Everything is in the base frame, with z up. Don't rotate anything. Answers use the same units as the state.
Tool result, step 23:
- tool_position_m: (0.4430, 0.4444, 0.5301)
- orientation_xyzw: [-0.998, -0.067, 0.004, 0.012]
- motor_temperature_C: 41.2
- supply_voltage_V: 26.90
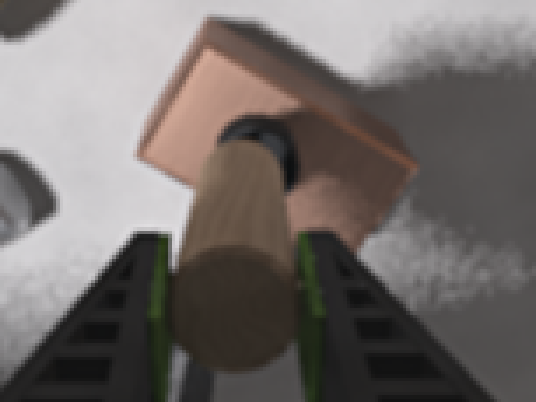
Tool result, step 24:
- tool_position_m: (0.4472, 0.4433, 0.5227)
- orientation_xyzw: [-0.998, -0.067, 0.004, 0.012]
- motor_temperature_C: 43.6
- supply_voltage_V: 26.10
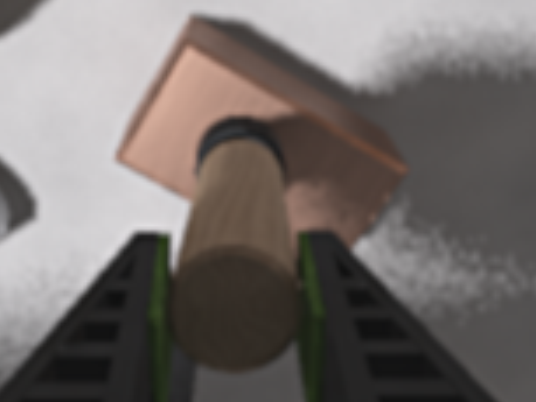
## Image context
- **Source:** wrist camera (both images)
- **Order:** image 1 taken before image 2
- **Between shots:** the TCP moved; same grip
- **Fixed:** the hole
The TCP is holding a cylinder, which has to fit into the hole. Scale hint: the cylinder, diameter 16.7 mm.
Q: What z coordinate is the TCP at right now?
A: 0.5227 m
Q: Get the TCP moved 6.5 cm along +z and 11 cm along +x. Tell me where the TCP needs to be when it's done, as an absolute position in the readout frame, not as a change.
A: (0.5572, 0.4433, 0.5877)
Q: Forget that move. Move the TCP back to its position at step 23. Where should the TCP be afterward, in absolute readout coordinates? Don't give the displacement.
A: (0.4430, 0.4444, 0.5301)
